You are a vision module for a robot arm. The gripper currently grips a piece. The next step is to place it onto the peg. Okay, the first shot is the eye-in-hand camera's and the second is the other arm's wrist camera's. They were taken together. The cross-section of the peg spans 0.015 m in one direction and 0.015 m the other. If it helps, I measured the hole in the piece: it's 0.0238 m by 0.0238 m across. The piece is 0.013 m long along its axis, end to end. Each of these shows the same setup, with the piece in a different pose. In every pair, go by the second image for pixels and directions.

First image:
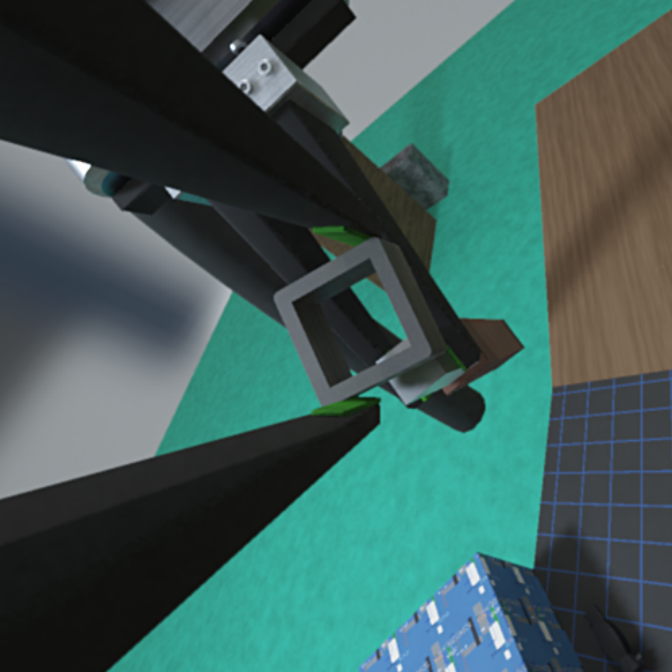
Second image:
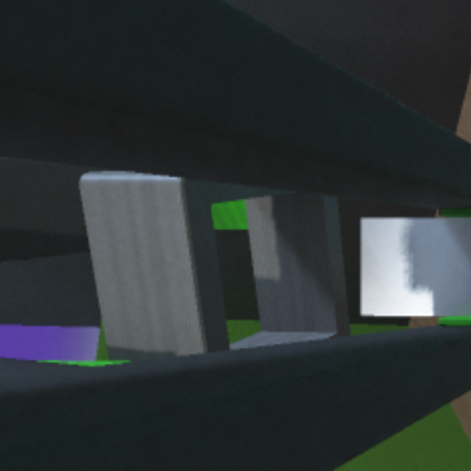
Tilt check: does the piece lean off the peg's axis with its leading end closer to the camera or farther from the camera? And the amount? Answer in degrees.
0 degrees
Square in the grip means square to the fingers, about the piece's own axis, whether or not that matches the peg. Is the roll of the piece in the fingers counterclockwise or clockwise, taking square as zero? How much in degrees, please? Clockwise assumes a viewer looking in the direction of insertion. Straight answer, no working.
Counterclockwise, 27 degrees
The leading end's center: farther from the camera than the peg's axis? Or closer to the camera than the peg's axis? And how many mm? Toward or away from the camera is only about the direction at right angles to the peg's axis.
Closer, 14.9 mm

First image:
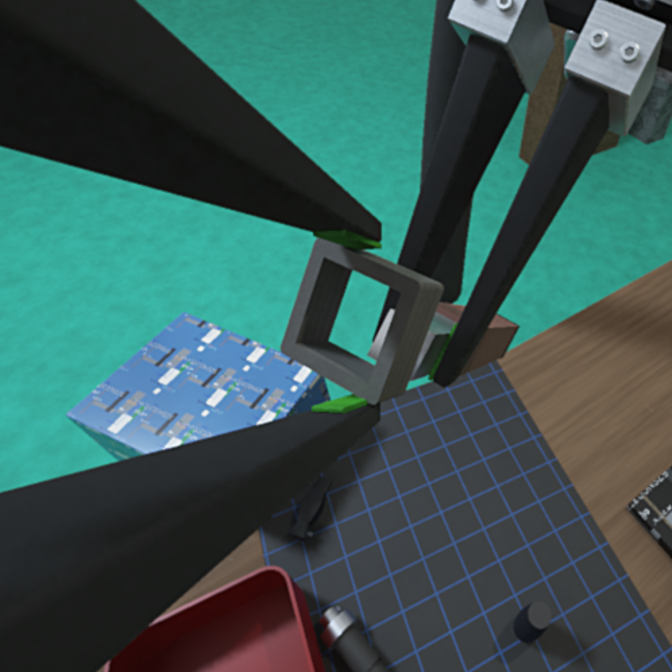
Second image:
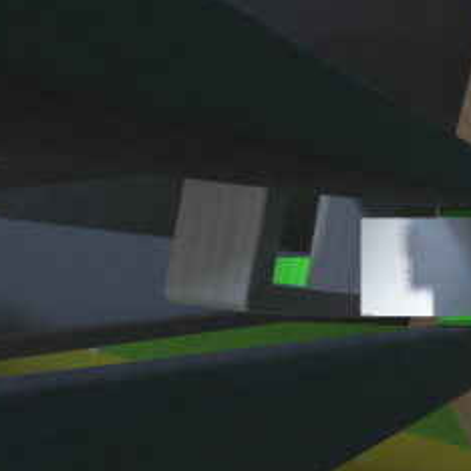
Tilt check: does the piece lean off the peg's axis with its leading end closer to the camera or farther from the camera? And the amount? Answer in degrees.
Closer, 6 degrees
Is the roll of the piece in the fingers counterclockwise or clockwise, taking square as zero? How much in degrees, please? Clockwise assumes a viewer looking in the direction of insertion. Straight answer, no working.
Clockwise, 23 degrees
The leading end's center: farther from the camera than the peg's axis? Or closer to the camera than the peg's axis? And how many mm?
Closer, 3.8 mm

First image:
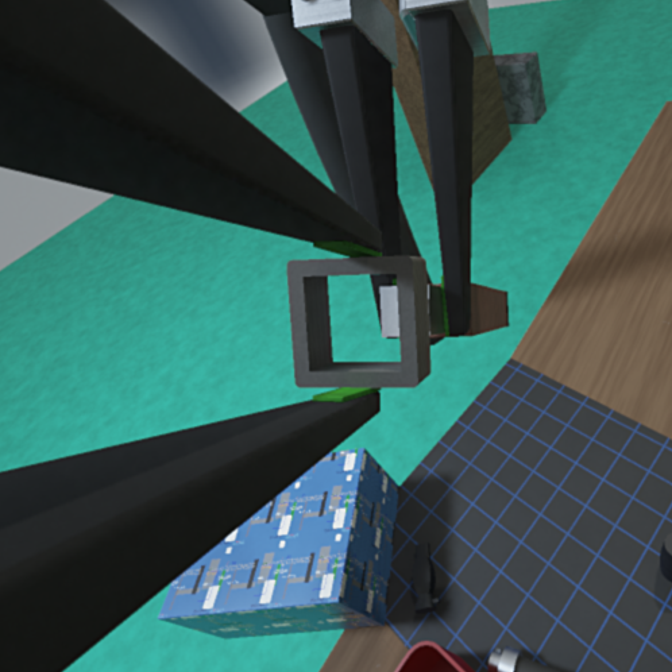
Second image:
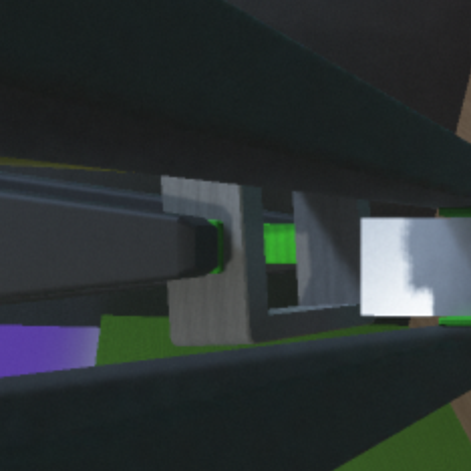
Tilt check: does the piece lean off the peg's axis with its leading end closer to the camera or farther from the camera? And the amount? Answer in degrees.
Closer, 5 degrees
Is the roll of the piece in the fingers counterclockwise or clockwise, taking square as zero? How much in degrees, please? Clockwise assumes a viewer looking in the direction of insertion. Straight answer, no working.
Counterclockwise, 1 degree
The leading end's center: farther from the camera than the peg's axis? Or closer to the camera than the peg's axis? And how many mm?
Farther, 1.9 mm

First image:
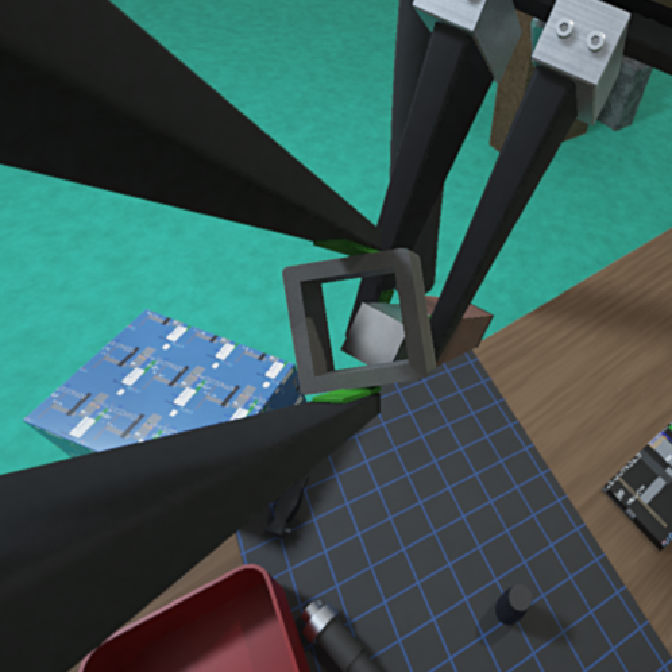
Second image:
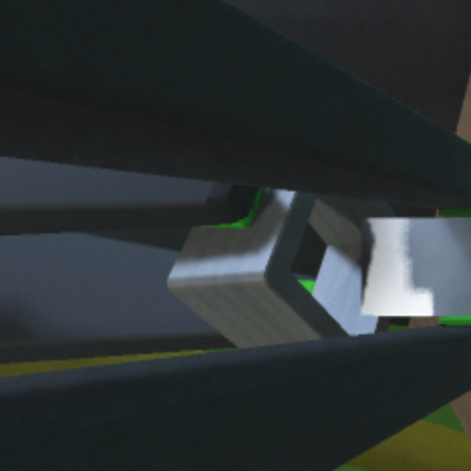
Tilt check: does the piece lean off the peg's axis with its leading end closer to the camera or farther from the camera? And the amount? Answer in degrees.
Farther, 2 degrees
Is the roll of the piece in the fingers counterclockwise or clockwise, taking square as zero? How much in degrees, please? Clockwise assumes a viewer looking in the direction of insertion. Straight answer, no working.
Counterclockwise, 9 degrees
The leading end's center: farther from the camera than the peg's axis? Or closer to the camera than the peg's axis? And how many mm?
Closer, 4.6 mm
